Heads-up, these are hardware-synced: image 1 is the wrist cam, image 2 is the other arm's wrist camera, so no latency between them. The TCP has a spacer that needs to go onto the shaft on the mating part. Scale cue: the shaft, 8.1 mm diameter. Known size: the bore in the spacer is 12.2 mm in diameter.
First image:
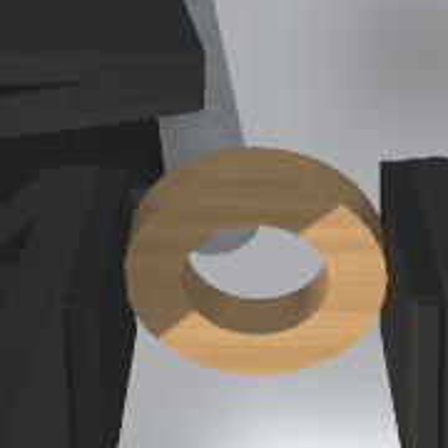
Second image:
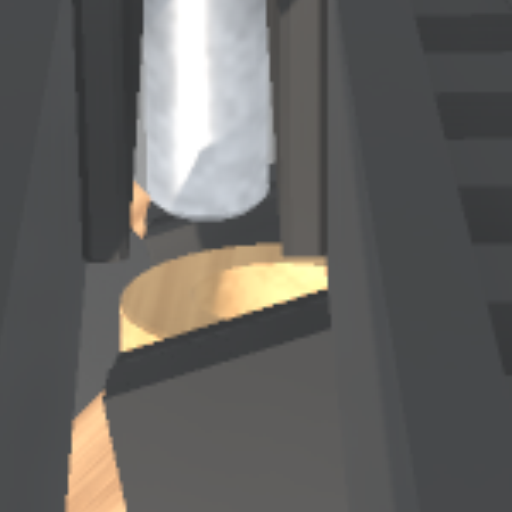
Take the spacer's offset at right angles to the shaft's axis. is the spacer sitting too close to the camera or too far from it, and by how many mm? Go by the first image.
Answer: too close to the camera, 4 mm
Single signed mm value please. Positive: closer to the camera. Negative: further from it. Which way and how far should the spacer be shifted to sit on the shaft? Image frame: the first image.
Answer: -4
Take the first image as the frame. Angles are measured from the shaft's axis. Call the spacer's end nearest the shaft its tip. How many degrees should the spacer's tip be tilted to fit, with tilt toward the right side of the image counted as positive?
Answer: -10°
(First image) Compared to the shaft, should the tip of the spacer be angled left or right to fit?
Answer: Left.
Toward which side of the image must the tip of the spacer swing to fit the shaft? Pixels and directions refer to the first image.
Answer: Left
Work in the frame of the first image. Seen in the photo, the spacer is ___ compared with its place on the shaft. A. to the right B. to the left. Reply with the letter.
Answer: A
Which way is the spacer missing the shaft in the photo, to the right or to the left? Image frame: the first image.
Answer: It's missing it to the right.
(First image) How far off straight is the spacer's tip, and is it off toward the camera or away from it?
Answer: 2°, away from the camera
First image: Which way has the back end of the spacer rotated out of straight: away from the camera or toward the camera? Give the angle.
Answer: Toward the camera, 2°
